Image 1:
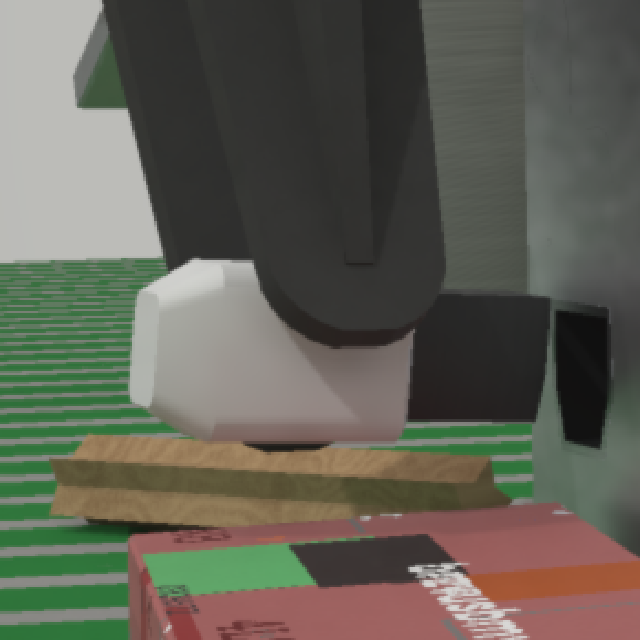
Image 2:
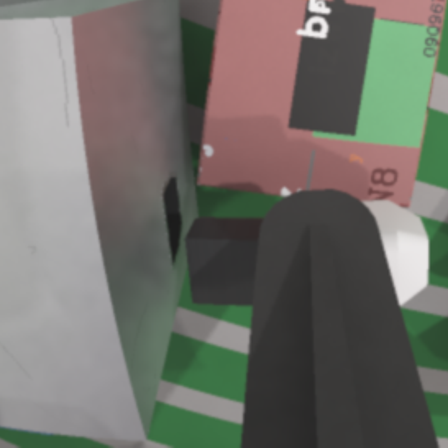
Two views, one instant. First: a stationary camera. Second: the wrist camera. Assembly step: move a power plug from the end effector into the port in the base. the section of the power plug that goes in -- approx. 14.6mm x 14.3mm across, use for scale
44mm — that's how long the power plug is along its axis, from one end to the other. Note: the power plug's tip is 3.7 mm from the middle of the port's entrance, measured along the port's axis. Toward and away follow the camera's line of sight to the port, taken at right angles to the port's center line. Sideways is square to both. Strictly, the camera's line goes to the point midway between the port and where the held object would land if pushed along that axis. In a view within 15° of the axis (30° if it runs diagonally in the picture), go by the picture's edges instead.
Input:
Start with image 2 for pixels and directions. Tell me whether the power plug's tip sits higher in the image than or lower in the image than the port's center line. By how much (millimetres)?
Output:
7.9 mm lower
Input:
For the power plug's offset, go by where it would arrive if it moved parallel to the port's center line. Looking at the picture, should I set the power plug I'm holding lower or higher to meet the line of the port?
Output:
higher
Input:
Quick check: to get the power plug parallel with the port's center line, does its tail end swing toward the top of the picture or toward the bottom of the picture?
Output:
Up
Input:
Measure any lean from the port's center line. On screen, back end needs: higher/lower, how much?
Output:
Higher, 4°
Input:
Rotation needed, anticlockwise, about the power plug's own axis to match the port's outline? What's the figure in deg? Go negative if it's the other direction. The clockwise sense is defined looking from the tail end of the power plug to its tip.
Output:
0
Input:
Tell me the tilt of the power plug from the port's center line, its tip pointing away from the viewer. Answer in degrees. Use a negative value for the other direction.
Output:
4
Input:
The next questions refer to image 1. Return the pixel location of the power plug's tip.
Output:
(525, 355)
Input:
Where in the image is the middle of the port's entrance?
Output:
(581, 379)
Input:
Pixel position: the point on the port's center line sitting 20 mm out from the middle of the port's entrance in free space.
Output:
(414, 393)
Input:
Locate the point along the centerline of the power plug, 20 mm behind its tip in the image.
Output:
(357, 352)
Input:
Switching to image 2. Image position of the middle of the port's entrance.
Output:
(173, 215)
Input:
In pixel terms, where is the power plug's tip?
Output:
(195, 254)
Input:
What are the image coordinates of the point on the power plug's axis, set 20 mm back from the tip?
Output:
(298, 256)
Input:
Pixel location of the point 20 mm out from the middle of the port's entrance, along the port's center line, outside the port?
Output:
(275, 210)
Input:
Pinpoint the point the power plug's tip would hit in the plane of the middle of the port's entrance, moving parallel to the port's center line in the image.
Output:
(176, 254)
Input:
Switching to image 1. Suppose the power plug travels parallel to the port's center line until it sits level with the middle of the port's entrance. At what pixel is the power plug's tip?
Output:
(555, 353)
